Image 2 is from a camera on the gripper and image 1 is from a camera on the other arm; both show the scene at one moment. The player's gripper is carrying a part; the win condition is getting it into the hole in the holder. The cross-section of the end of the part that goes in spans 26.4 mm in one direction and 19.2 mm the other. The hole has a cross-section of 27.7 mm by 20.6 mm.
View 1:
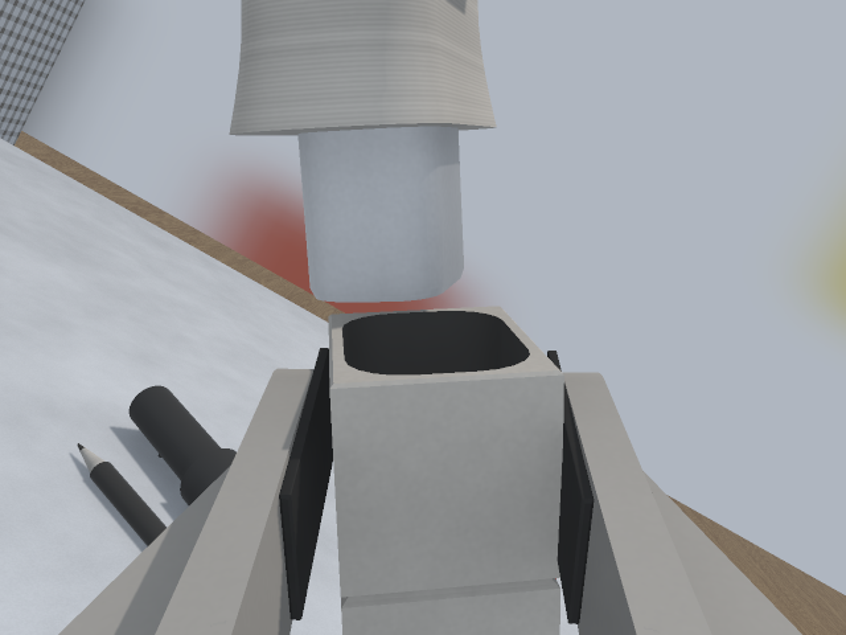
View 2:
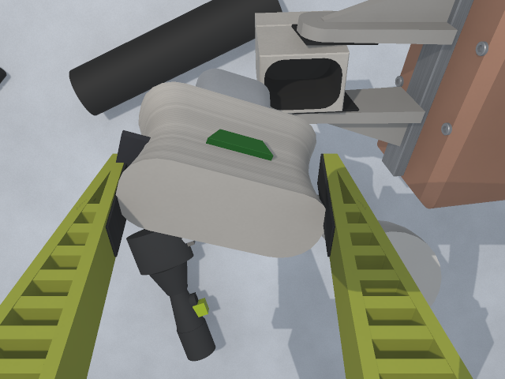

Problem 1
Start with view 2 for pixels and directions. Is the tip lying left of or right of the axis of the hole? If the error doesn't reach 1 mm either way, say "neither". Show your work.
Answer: Tip at [231, 96], hole at [302, 85]
Gap along the axis ≈ 1.3 mm
Pushed straight in, it lands at [231, 94]
Its miss has a component of 72.4 px left
Scale that way ≈ 2.78 px/mm
Offset = 72.4 / 2.78 = 26.0 mm
So: left
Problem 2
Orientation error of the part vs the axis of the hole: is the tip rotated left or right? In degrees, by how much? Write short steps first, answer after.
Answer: Tip at [231, 96]
50 mm back along its center line: [225, 192]
If it were straight, that would be at [232, 189]
The difference has a component of 7.4 px left
At about 3.51 px/mm, that's 7.4 / 3.51 = 2.1 mm
Its back end leans asin(2.1 / 50) = 2° that way, so its tip points right
So: 2 degrees right
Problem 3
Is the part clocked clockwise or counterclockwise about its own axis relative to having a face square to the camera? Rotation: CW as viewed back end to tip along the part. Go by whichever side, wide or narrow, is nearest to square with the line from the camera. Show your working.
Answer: Across its tip, its midline runs from [197, 86] to [263, 105]
Square to the camera, that would run from [196, 93] to [265, 98]
So it's rolled about 15° clockwise
So: clockwise
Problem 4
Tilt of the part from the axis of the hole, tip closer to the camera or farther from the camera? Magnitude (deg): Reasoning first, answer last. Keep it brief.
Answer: If it were straight, the part would be seen about 31° from end-on
It's seen about 33° from end-on
Its back end leans 33 - 31 = 2° farther from the camera, so its tip points closer to the camera
So: 2 degrees closer
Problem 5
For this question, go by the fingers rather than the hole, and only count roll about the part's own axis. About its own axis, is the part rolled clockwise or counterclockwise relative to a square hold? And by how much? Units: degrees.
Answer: 19 degrees clockwise
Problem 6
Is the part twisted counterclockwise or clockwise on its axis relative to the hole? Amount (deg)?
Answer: 20 degrees clockwise
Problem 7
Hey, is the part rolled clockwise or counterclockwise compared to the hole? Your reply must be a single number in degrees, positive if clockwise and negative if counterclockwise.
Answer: 20
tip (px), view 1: [391, 286]
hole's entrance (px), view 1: [430, 338]
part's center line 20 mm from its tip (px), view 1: [383, 148]
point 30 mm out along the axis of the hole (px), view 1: [424, 75]
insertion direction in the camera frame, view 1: [0.02, 0.97, 0.23]
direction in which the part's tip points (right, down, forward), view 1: [0.05, 0.98, 0.20]
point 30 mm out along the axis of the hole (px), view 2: [314, 134]
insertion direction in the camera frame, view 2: [-0.04, -0.67, 0.74]
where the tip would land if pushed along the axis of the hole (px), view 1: [391, 294]
